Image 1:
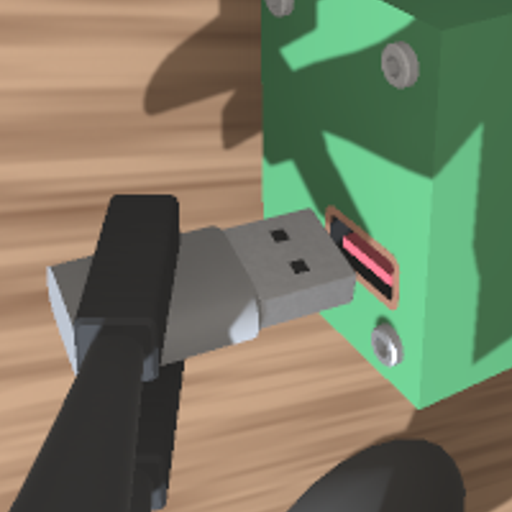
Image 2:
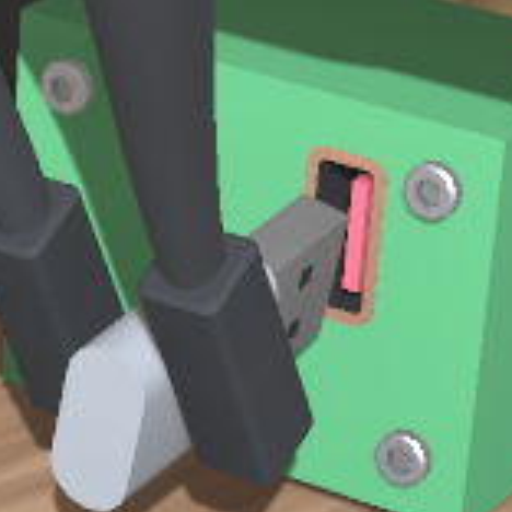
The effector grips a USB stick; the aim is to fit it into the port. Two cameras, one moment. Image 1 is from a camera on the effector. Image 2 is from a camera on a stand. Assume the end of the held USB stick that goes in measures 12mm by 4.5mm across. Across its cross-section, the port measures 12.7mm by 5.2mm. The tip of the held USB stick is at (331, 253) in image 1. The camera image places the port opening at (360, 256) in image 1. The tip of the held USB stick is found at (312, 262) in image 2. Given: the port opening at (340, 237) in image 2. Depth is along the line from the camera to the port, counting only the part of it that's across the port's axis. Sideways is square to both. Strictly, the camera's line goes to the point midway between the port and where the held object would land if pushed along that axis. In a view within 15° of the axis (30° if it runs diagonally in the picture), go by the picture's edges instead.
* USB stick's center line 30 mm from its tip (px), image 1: (79, 321)
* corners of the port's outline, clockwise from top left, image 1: (331, 212), (394, 264), (392, 303), (330, 249)
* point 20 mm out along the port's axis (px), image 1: (208, 310)
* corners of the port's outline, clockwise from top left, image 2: (319, 156), (375, 172), (361, 316), (306, 299)
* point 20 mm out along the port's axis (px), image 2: (211, 315)
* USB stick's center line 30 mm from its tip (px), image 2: (108, 421)
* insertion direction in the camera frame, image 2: [0.61, -0.36, 0.71]
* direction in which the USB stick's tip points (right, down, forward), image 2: [0.61, -0.45, 0.65]
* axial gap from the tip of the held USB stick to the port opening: 3 mm
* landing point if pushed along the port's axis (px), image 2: (331, 250)
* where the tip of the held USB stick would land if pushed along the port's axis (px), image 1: (353, 245)

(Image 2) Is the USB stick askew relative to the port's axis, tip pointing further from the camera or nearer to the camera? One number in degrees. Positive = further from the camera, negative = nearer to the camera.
-4.2

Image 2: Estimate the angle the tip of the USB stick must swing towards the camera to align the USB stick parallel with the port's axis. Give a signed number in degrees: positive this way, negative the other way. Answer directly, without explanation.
-4.2

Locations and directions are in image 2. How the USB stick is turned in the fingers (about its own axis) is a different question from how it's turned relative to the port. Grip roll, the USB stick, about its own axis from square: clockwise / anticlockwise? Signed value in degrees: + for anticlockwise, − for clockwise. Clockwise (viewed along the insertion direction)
-11.2

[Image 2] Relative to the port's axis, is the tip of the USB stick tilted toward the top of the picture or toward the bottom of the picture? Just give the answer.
up

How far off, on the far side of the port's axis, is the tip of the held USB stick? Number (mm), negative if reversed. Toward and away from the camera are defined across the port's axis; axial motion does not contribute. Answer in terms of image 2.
1

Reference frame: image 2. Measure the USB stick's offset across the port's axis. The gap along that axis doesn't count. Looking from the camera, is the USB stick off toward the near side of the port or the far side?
Far side

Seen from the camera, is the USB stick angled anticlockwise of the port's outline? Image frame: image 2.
No

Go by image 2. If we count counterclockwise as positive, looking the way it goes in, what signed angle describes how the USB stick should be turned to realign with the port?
11.2°

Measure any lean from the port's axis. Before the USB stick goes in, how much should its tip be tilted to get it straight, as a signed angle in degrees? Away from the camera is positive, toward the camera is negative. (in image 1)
+4.6°
